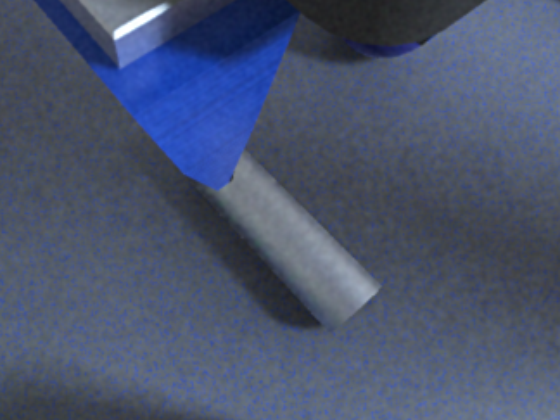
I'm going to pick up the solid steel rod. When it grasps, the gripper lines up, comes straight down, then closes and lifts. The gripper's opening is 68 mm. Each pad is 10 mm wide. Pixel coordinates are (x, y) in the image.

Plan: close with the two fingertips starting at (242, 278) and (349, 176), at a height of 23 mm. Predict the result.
It slips out of the fingers as they lift.
